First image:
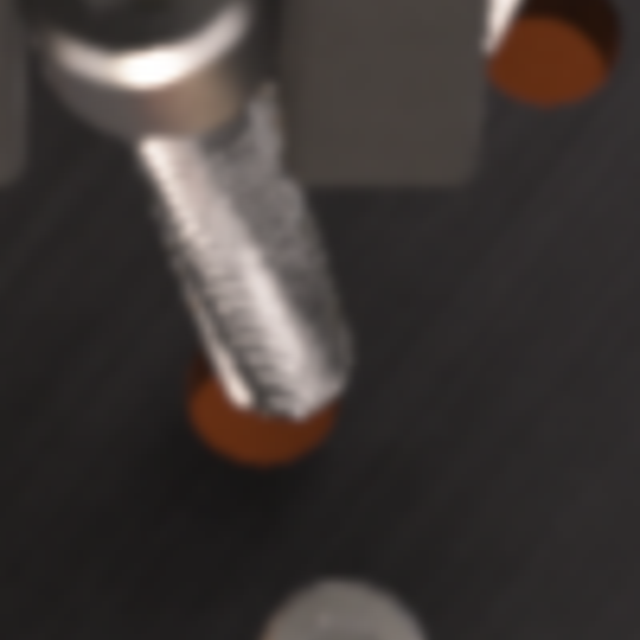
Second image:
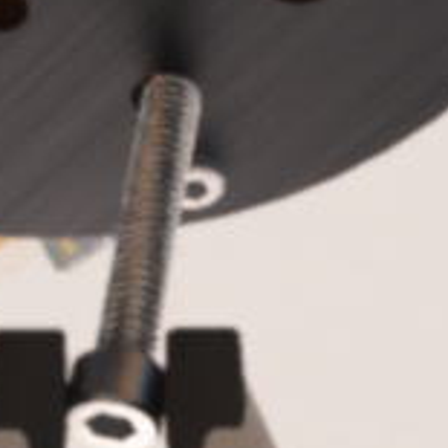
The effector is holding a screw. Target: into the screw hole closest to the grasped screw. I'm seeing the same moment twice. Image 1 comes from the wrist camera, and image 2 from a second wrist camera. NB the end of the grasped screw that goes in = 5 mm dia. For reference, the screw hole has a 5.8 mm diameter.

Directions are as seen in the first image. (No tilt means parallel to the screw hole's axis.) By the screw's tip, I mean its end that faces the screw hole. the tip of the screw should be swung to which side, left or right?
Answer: left

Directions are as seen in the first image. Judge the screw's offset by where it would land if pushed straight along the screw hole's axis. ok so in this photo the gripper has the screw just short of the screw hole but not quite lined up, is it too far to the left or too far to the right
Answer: too far to the right

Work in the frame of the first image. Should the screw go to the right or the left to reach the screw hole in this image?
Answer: The left

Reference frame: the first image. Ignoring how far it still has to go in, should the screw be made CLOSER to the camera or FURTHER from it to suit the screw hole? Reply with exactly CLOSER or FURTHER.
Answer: CLOSER

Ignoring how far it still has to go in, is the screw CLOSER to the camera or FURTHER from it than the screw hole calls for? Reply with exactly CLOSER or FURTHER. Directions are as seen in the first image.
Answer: FURTHER
